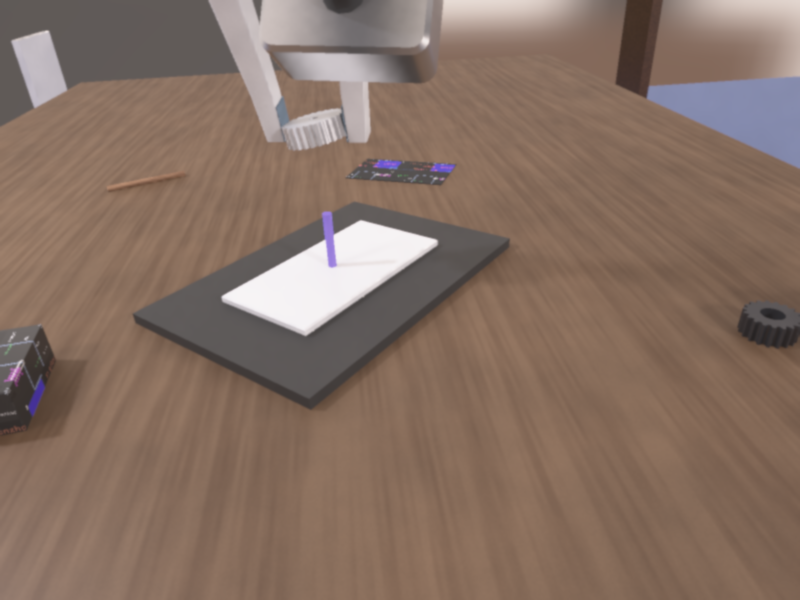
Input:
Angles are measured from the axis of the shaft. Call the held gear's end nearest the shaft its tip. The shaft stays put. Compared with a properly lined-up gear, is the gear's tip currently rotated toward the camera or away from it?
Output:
The tip is rotated 4° toward the camera.
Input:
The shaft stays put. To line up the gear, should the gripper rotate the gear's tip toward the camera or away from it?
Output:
Rotate the tip 4° away from the camera.
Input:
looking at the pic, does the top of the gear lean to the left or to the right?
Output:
left
